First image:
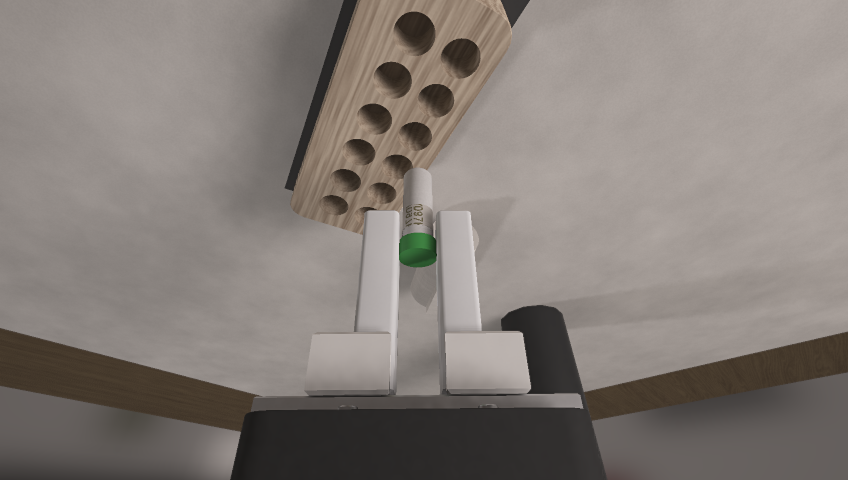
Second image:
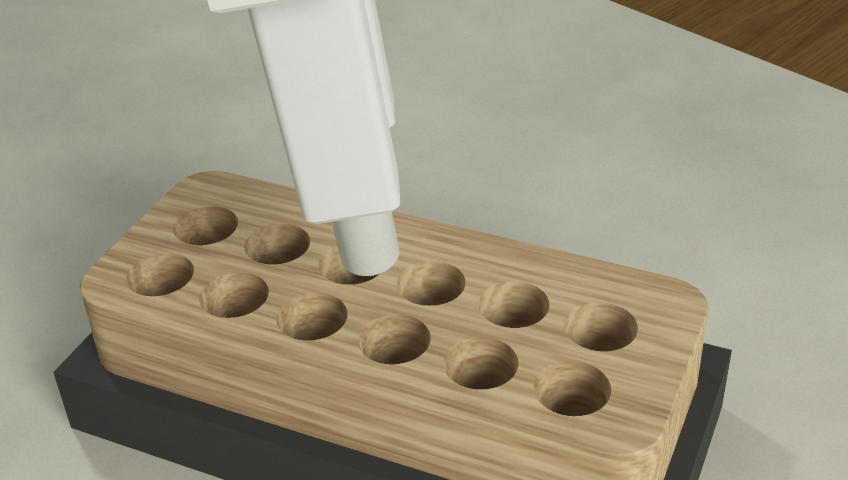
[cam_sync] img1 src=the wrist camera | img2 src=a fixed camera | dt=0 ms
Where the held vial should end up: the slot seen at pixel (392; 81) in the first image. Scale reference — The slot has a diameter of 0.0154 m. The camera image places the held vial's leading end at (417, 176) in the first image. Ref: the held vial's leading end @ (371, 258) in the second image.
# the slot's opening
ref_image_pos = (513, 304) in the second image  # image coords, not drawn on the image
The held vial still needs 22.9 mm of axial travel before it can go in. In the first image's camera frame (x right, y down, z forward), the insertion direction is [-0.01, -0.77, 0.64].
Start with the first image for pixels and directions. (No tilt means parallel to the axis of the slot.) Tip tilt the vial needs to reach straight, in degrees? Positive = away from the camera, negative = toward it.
+6.5°
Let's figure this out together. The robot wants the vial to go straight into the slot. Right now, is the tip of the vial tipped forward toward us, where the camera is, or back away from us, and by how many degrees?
Forward toward us, 6.5 degrees.
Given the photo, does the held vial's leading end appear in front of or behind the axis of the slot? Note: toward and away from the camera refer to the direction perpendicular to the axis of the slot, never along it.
Behind
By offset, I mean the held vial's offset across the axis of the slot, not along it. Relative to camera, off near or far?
Far
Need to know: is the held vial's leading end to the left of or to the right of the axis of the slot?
Right
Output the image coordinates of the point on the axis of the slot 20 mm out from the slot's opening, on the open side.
(390, 108)
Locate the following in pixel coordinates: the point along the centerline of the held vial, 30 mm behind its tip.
(417, 235)
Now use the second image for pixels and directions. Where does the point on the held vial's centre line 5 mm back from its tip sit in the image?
(366, 239)
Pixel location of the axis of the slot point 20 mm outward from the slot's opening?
(515, 231)
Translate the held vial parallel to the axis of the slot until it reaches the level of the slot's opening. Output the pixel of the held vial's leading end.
(378, 343)
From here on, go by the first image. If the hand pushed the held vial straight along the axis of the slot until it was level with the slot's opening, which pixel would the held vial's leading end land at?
(417, 143)
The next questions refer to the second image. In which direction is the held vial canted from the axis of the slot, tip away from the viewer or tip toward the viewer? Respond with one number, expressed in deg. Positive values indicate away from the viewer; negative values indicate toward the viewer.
0.2
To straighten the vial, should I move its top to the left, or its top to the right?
Top to the right
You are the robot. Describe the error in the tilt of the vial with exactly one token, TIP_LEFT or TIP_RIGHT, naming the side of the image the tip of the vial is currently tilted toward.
TIP_RIGHT
